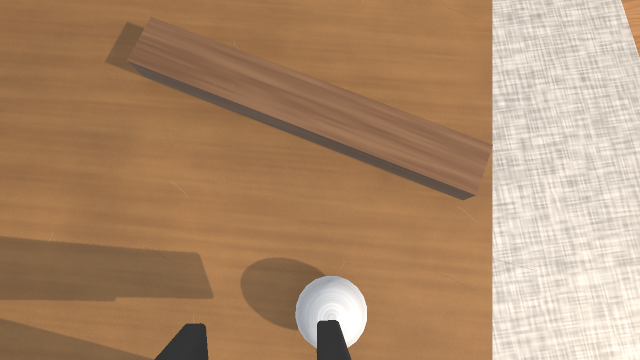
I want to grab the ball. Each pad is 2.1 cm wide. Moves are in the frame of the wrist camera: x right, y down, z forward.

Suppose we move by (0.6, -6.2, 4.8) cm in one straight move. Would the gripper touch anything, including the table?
No.

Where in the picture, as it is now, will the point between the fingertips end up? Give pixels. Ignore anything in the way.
(288, 179)

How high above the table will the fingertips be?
1.8 cm
